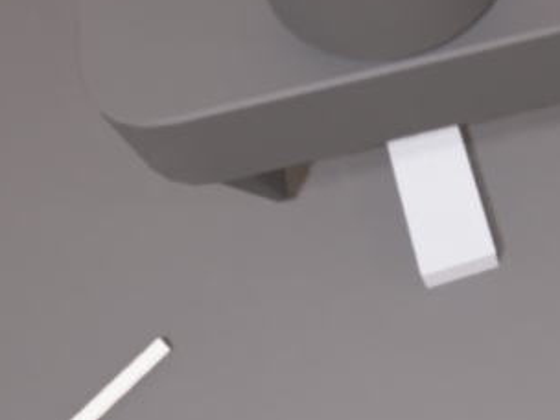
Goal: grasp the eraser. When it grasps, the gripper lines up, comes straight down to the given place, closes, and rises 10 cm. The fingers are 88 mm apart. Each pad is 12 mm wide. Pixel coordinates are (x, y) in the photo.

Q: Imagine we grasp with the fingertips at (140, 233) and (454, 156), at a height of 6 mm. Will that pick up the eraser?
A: No.
